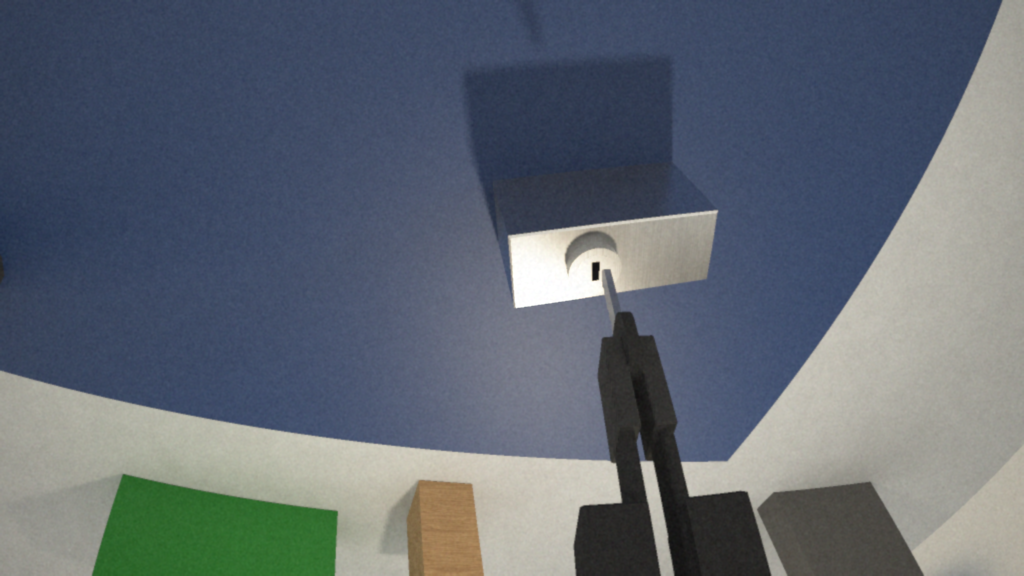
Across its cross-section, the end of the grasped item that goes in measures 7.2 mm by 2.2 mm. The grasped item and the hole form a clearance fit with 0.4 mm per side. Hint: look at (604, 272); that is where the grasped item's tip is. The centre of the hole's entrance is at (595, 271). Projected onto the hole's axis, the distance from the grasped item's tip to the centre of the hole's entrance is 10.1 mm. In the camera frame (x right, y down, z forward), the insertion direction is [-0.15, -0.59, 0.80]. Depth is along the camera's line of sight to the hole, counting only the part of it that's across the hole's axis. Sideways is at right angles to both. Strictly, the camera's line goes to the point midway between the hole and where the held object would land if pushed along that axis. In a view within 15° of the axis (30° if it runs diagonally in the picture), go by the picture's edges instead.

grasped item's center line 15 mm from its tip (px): (612, 302)
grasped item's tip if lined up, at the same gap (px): (603, 289)
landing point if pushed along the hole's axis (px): (596, 255)
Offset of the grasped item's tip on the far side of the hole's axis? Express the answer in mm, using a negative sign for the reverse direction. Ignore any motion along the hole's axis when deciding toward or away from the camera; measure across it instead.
-6.0
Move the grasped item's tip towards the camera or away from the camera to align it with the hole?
away
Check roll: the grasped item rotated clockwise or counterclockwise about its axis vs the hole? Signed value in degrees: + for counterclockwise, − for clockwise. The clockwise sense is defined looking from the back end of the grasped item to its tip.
-2
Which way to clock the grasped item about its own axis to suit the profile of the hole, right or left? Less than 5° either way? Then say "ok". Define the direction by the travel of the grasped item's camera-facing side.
ok
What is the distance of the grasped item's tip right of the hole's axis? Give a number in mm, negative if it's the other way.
2.6
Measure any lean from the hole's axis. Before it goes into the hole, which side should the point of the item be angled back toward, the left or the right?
It should be angled back toward the left.
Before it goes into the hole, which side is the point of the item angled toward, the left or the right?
It's angled toward the right.
